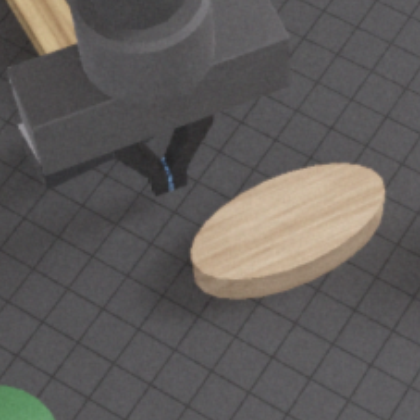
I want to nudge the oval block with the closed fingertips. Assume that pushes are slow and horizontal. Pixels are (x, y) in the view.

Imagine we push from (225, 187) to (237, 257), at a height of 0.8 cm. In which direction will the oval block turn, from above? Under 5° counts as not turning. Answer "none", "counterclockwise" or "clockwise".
counterclockwise
